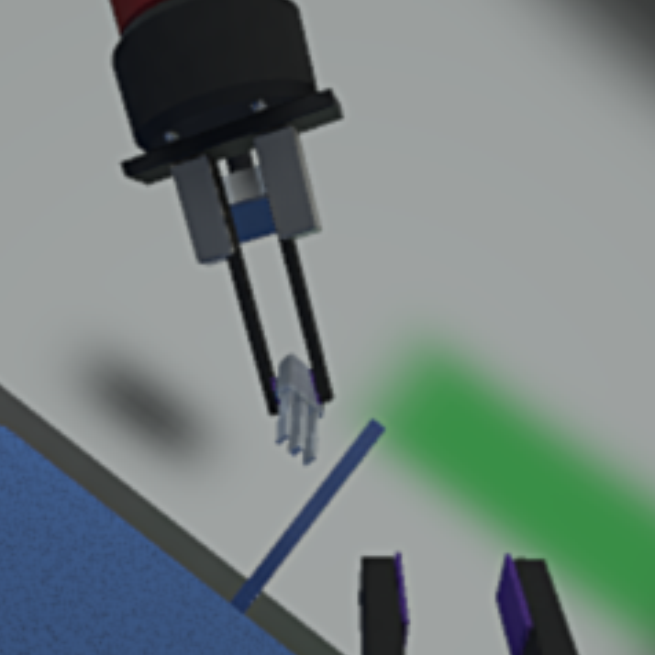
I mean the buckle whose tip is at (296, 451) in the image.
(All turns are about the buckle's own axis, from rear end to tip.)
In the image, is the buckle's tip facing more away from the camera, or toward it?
Toward
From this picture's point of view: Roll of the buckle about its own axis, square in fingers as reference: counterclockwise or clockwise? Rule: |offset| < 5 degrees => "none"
Counterclockwise
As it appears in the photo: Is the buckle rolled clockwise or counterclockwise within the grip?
Counterclockwise
